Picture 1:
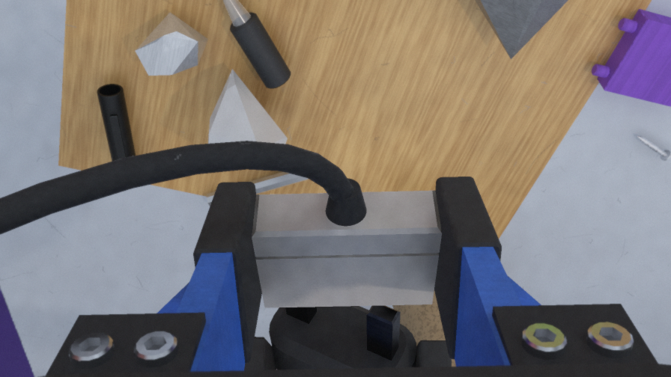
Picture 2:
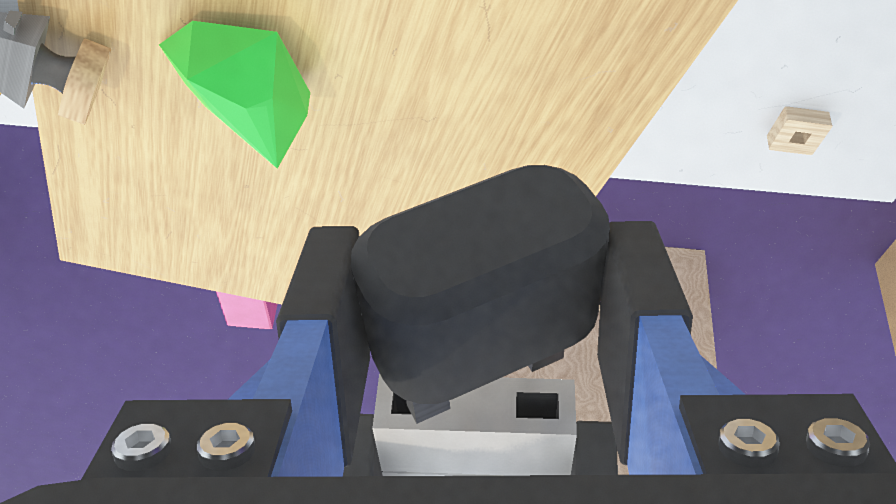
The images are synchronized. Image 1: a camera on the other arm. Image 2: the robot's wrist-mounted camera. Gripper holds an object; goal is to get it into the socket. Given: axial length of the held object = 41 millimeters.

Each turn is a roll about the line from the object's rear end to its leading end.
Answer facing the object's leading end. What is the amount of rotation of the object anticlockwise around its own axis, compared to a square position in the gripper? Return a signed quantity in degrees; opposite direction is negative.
-26
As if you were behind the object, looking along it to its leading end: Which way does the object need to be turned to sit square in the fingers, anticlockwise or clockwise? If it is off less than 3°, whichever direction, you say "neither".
clockwise
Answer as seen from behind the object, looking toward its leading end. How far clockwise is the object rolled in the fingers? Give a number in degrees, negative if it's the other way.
-26
